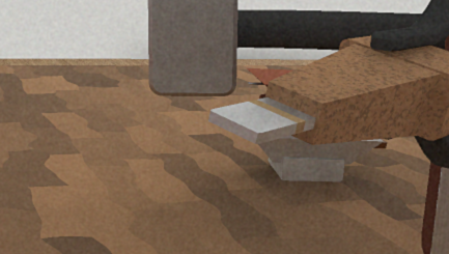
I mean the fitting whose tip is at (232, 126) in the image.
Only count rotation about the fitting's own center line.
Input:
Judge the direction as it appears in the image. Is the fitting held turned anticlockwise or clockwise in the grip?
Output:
Clockwise
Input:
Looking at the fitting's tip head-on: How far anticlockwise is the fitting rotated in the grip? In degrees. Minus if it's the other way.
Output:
-10.1
